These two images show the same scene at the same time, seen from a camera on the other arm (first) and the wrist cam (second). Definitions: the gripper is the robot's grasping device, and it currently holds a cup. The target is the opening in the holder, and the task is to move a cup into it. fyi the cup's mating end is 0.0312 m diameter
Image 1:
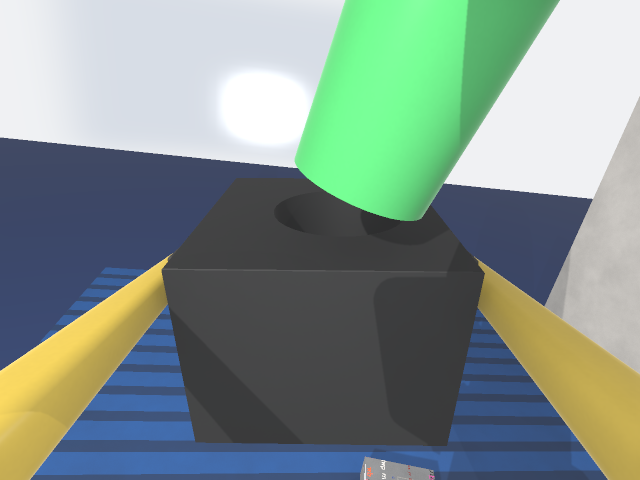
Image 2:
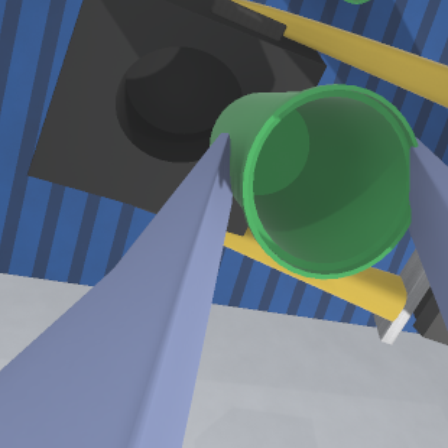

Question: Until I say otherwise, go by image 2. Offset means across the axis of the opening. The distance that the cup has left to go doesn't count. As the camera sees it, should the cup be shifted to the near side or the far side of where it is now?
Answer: the near side
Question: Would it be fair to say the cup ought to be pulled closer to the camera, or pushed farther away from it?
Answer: pulled
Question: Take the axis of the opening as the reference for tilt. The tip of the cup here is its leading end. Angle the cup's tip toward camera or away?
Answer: toward
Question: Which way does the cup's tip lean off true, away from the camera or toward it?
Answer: Away
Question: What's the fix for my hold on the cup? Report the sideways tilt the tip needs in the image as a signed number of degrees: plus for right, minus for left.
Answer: 11°
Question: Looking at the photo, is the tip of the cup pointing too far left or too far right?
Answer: It's pointing too far left.
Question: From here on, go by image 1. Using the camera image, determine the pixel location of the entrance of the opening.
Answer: [338, 210]
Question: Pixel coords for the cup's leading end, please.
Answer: [359, 183]
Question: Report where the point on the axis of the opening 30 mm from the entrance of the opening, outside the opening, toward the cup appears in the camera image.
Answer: [341, 105]
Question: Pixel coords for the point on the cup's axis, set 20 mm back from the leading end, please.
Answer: [401, 95]
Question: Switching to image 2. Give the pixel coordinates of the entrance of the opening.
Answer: [180, 107]
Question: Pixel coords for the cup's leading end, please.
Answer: [262, 145]
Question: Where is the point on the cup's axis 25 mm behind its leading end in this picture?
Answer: [290, 158]
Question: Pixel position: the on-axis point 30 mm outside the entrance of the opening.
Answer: [174, 152]
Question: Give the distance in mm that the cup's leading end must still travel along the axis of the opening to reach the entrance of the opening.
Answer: 15.3 mm
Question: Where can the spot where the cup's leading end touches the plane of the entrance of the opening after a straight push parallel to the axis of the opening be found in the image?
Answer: [257, 123]
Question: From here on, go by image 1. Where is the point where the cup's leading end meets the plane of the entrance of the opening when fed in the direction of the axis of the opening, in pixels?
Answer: [356, 245]
